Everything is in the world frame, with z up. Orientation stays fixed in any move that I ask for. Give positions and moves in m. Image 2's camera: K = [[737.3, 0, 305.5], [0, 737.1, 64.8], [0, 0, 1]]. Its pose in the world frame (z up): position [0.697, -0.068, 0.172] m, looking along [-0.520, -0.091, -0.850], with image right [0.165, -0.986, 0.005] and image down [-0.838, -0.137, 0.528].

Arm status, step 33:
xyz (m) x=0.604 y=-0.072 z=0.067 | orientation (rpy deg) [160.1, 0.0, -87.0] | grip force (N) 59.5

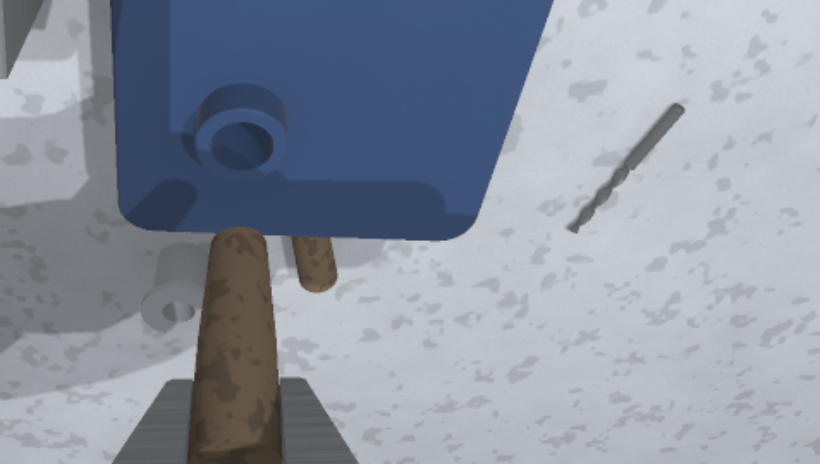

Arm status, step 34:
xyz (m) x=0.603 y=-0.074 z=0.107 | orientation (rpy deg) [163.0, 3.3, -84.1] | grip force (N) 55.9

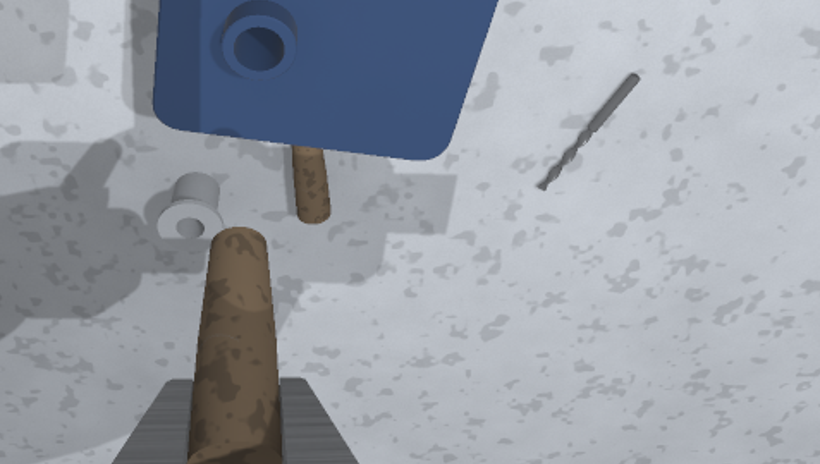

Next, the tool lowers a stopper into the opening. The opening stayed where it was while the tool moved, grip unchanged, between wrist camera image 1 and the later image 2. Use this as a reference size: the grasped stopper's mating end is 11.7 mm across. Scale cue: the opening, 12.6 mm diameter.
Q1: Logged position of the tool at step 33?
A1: x=0.604 y=-0.072 z=0.067
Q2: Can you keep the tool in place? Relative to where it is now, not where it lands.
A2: x=0.000 y=0.000 z=0.000
